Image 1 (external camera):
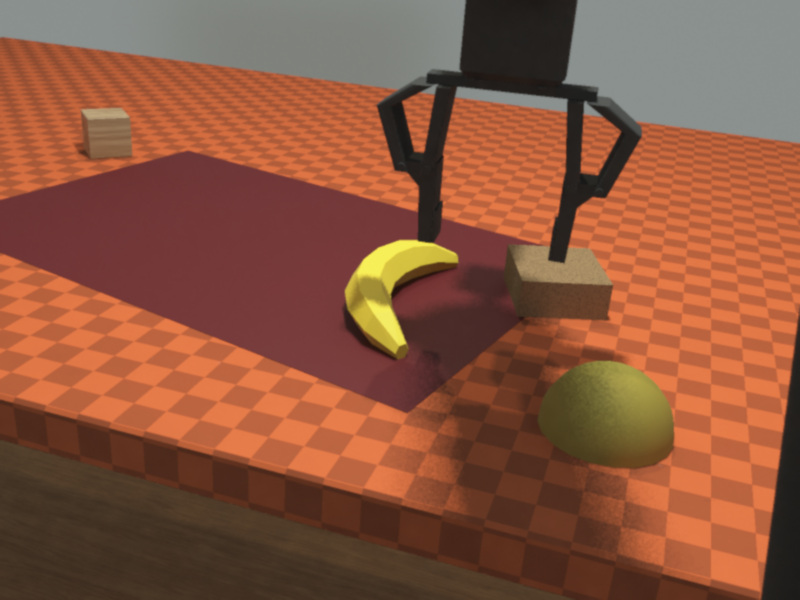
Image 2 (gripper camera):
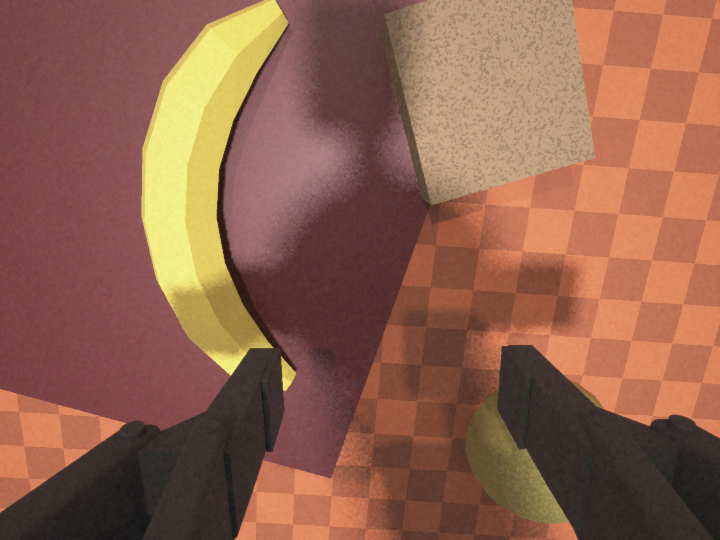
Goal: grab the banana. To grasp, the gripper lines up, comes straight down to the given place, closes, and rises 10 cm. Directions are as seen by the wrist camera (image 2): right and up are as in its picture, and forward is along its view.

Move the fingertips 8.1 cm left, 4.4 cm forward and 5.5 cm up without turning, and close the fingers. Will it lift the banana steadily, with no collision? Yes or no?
Yes

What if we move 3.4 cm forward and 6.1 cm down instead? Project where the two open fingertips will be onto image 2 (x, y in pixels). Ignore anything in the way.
(298, 515) and (470, 513)

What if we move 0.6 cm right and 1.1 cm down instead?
(303, 415) and (519, 413)

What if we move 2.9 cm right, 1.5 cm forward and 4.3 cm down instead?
(374, 495) and (568, 493)

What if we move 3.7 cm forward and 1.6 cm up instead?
(299, 316) and (468, 314)

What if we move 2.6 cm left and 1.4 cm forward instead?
(213, 369) and (409, 367)

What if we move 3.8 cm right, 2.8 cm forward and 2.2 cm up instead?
(398, 301) and (576, 299)

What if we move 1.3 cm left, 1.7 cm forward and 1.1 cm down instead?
(254, 399) and (446, 397)
